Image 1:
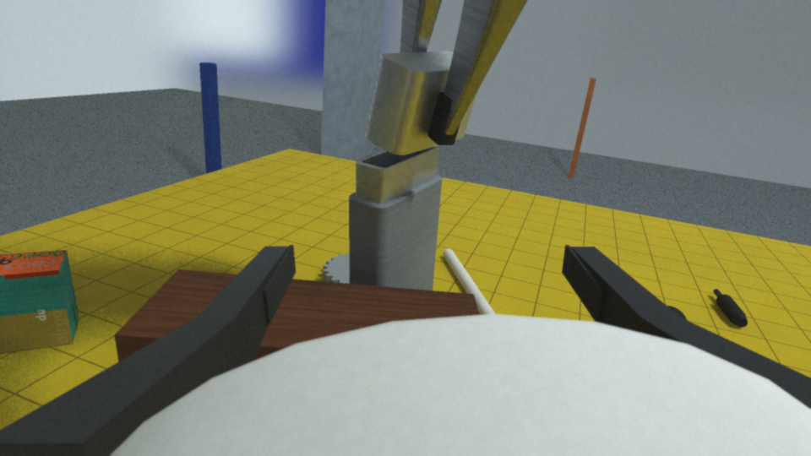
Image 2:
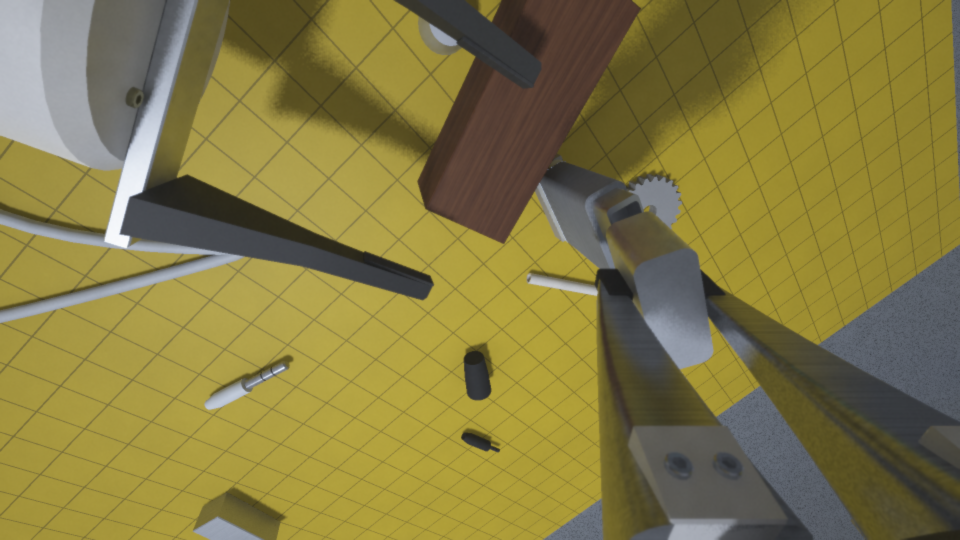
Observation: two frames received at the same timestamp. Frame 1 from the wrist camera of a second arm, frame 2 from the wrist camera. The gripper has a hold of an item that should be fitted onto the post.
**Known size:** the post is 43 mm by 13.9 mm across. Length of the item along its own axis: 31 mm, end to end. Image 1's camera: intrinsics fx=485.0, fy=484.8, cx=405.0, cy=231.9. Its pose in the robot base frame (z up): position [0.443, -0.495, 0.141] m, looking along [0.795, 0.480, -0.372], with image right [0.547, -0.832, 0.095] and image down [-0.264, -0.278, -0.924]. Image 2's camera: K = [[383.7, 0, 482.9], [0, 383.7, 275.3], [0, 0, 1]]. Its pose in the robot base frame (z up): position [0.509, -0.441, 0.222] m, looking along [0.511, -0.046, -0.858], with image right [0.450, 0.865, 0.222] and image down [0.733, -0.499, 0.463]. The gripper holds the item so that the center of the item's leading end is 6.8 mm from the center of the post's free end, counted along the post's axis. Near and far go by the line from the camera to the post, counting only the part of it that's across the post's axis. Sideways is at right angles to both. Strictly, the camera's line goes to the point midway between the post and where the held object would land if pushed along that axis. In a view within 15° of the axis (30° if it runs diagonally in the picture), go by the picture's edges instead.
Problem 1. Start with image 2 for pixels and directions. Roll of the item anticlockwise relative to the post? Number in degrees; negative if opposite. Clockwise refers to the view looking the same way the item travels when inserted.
-5

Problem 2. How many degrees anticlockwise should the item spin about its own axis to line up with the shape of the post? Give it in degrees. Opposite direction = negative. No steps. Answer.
5

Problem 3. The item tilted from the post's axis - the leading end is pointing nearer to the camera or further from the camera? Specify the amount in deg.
further, 6°

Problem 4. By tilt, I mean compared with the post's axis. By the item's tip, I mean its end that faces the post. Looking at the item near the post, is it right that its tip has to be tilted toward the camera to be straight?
Yes

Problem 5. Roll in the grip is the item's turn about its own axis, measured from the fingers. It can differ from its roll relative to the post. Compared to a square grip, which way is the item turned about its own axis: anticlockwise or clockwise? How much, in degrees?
anticlockwise, 23°

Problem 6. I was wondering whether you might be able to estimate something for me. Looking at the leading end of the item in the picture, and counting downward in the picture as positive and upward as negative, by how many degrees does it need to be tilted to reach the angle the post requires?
+11°

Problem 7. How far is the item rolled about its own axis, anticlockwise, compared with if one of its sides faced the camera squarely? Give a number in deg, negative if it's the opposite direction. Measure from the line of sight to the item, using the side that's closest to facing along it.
-17
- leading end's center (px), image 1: (417,136)
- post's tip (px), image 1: (399,154)
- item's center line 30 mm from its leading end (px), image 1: (436,63)
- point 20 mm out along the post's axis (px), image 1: (402,104)
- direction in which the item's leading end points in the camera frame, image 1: [-0.22, 0.82, 0.52]
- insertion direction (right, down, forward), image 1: [-0.05, 0.90, 0.44]
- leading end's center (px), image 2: (641,270)
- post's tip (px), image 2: (637,246)
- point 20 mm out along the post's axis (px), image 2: (668,265)
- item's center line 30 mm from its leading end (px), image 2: (674,314)
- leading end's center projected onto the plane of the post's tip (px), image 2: (632,263)
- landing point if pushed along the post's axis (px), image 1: (416,153)
